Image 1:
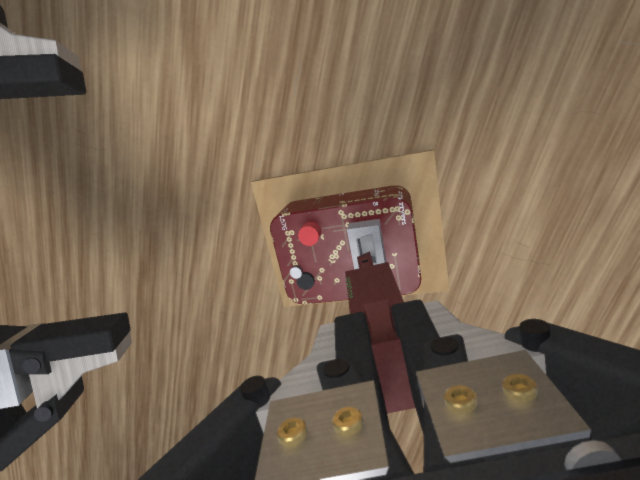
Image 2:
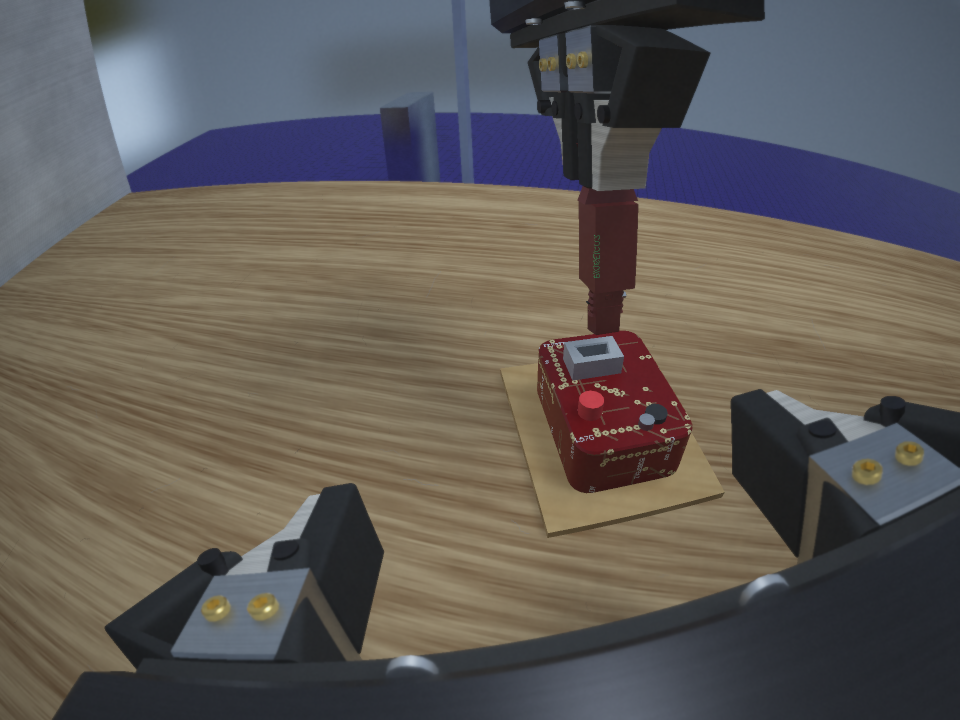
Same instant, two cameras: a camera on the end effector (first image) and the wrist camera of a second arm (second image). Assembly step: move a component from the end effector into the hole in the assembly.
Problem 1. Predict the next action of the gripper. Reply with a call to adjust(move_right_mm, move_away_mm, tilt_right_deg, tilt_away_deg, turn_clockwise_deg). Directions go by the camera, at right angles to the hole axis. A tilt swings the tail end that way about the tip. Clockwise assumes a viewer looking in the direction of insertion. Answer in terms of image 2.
adjust(-2.7, -1.1, 4, -9, 2)
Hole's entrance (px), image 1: (366, 250)
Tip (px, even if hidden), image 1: (365, 266)
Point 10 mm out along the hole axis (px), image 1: (364, 261)
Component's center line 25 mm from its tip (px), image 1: (374, 298)
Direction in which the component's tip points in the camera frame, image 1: [0.00, -0.32, 0.95]
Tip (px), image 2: (604, 330)
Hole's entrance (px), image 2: (594, 349)
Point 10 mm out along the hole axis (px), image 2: (597, 325)
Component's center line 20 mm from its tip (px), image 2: (606, 273)
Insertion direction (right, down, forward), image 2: [0.04, 0.76, 0.64]
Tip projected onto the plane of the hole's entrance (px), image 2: (602, 348)
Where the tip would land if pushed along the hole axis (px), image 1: (367, 257)

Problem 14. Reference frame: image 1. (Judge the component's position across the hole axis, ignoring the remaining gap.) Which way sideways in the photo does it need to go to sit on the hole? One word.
left

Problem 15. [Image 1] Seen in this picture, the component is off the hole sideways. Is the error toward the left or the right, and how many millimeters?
Toward the right, 1 mm
